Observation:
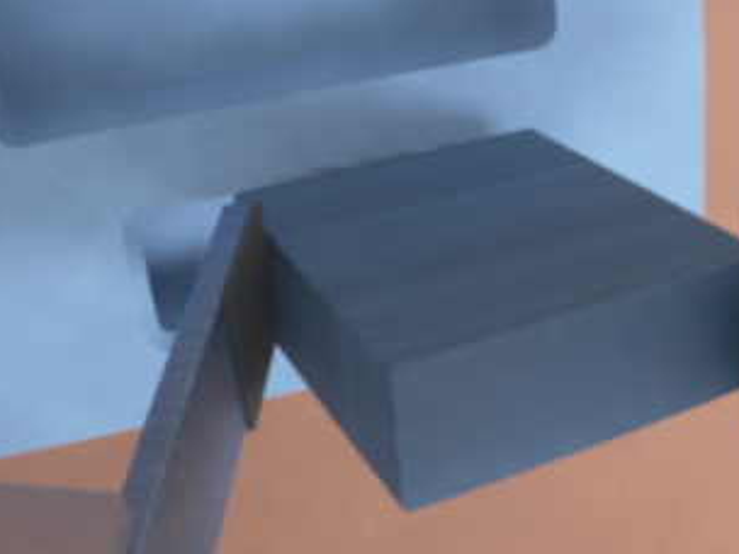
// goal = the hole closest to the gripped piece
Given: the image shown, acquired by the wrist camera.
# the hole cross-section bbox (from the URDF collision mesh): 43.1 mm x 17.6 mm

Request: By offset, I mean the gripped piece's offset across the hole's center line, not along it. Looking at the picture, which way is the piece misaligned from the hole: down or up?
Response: Up
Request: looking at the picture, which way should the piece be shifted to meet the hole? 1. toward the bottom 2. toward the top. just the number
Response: 1
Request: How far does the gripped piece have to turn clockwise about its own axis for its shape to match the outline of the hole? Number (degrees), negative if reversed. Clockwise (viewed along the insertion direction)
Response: -2
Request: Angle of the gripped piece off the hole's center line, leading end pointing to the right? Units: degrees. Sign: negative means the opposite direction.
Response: -7
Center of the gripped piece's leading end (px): [395, 215]
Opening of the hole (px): [309, 248]
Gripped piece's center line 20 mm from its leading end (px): [468, 275]
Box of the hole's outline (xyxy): [135, 154, 469, 342]
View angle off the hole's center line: 27°
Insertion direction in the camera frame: [-0.37, -0.31, 0.88]
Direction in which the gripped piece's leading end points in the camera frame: [-0.49, -0.28, 0.83]
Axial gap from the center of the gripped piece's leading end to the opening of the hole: 7 mm
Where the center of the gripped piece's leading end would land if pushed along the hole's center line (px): [380, 197]
